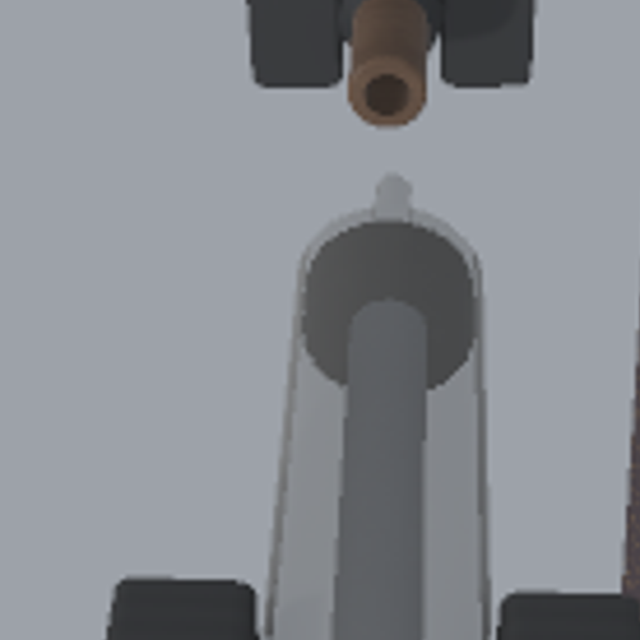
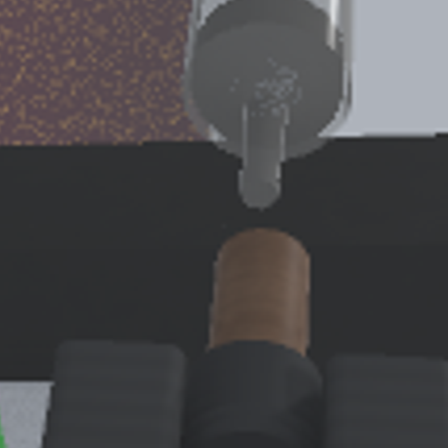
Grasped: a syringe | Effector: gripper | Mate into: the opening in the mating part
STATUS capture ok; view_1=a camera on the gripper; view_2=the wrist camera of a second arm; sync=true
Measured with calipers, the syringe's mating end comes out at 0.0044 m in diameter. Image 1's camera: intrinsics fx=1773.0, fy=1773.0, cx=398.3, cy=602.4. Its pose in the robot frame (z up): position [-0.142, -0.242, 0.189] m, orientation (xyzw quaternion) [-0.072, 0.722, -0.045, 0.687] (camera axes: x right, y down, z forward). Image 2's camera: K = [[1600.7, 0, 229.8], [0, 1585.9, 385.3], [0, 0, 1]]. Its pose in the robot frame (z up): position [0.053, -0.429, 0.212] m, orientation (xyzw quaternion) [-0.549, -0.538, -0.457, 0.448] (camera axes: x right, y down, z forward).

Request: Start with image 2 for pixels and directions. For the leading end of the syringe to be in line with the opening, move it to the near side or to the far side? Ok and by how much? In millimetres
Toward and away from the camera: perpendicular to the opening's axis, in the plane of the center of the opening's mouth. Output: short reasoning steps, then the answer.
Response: Image 2: tip at [259, 194], opening at [263, 260]
Image 1: tip at [393, 189], opening at [387, 95]
Let g be the gap along the axis, d the offset away from image 2's camera, and s the offset to the right in image 2
s ≈ -0.8 mm
In image 2 it looks 6.3 mm out along the axis: 0.68 g - 0.74 d = 6.3
In image 1 it looks 9.1 mm out along the axis: 0.51 g + 0.86 d + 0.06 s = 9.1
Solving: g = 12.7 mm, d = 3.1 mm
Answer: near side, 3.1 mm
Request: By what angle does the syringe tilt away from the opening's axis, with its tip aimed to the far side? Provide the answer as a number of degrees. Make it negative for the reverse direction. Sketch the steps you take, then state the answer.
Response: Tip at [259, 194]
30 mm back along its center line: [272, 17]
If it were straight, that would be at [272, 17]
The difference has a component of 0.0 px to the far side
At about 7.74 px/mm, that's 0.0 / 7.74 = 0.0 mm
Its rear end leans asin(0.0 / 30) = 0° that way
Answer: 0
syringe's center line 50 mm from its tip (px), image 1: [380, 537]
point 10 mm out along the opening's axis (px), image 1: [385, 147]
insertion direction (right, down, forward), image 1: [0.02, -0.72, 0.69]
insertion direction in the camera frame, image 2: [-0.06, 0.73, -0.68]
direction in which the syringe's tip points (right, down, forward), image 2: [-0.06, 0.73, -0.68]
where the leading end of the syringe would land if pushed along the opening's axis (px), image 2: [252, 284]
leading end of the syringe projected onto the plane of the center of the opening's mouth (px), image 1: [395, 121]
